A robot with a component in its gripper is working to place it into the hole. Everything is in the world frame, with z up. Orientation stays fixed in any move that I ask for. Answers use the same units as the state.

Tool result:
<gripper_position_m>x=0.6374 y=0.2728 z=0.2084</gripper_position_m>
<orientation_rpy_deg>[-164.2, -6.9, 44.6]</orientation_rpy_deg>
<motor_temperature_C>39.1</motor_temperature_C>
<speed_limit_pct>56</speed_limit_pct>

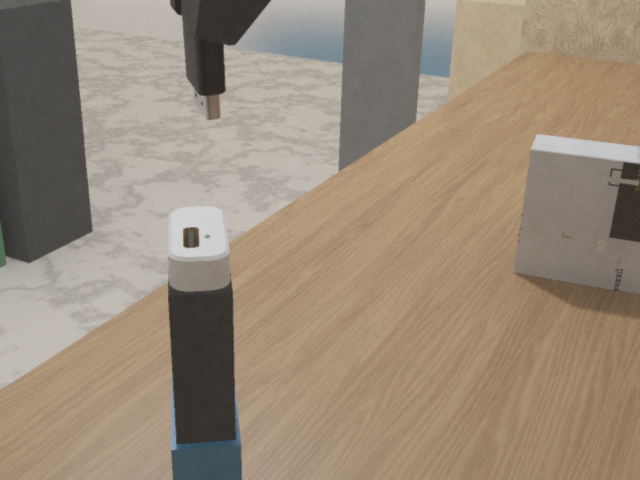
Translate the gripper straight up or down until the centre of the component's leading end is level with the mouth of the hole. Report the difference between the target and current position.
x=0.0000 y=0.0000 z=-0.0436
